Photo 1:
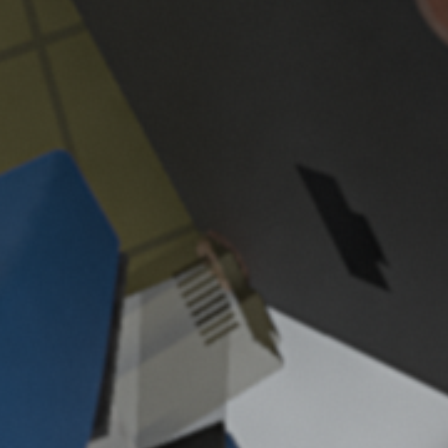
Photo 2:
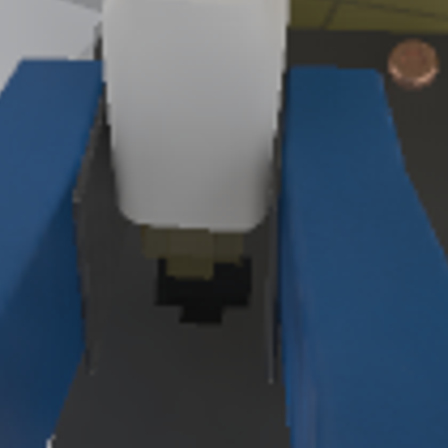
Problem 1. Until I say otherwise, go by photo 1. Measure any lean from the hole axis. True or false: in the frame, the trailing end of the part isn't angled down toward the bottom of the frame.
True
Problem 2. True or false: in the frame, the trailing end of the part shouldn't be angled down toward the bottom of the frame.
False
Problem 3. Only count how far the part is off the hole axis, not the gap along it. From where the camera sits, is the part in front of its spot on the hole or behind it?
behind
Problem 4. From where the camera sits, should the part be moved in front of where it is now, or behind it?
in front
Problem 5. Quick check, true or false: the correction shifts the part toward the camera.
True
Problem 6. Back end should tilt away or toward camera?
toward
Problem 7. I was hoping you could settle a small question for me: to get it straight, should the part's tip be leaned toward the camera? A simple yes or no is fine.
No
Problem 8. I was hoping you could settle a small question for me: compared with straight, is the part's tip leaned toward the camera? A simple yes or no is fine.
Yes
